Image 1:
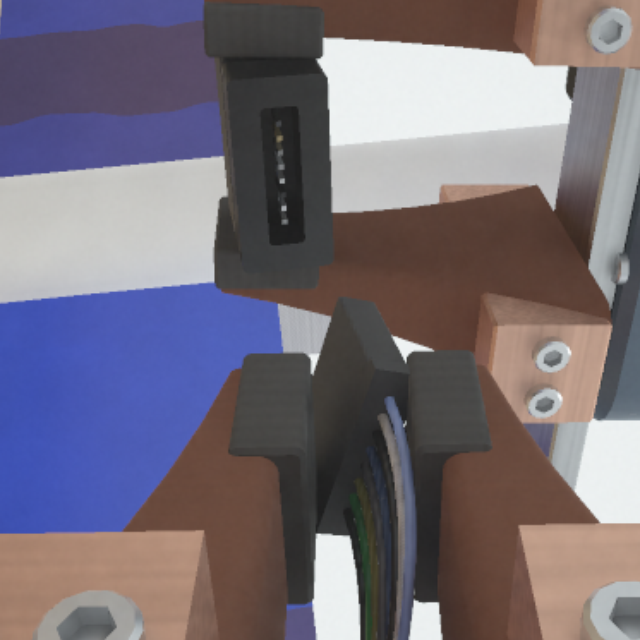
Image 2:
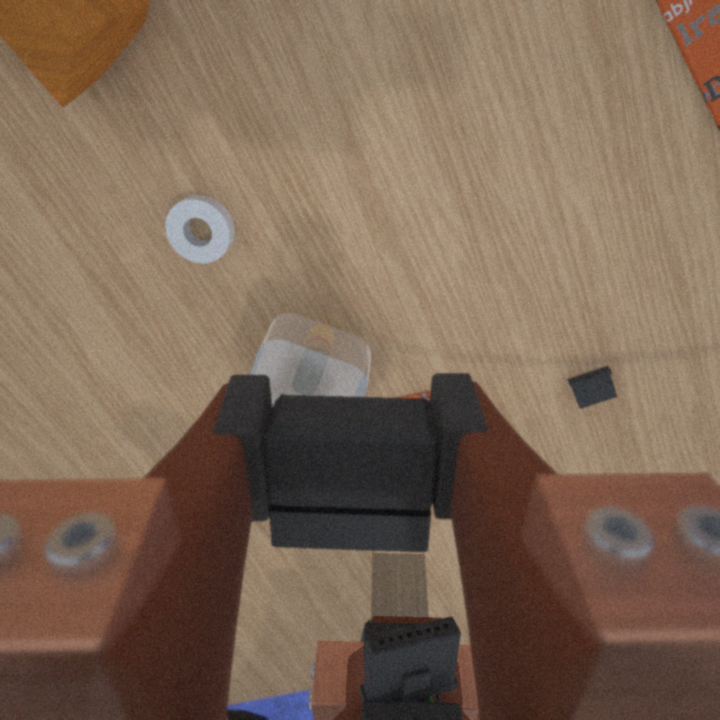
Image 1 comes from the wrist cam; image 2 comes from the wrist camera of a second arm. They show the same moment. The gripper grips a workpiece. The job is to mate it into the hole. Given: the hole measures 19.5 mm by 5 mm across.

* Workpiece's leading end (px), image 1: (332, 369)
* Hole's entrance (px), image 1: (283, 178)
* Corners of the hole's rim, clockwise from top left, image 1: (259, 108), (298, 105), (305, 242), (269, 246)
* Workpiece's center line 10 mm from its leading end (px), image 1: (352, 418)
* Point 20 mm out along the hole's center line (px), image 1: (307, 245)
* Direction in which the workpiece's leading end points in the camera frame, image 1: [-0.23, -0.49, 0.84]
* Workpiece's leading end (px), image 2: (414, 634)
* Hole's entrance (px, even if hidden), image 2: (351, 523)
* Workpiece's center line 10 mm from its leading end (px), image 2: (410, 667)
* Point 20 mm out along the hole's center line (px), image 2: (351, 601)
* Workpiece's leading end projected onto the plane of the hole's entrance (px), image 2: (422, 531)
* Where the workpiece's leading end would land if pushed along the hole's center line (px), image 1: (297, 263)
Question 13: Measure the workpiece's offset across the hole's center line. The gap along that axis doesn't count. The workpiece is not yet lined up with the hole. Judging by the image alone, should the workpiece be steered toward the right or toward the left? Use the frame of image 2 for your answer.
Toward the left
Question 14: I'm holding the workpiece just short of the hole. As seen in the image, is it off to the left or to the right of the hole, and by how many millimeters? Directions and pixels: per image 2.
To the right, 12.8 mm
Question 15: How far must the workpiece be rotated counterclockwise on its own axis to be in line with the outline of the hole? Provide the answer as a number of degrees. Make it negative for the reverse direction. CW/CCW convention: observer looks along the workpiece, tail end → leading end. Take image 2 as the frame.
19
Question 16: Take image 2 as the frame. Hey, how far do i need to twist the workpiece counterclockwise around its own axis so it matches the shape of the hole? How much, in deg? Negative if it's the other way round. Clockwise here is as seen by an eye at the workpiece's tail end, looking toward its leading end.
19
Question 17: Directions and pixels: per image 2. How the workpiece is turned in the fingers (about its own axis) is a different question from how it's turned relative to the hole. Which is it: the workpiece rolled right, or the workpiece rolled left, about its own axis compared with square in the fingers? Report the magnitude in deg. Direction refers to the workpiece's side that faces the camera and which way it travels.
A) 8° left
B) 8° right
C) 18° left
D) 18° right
D
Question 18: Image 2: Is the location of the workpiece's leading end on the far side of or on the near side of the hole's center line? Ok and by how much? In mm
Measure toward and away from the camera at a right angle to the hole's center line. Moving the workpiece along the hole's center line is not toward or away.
Near side, 0.8 mm
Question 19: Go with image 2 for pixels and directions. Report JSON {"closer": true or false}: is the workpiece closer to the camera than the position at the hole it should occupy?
{"closer": true}
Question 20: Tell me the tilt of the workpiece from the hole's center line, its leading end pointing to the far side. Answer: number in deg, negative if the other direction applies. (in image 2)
2
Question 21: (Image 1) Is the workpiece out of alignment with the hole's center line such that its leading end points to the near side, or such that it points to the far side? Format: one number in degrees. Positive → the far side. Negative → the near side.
1
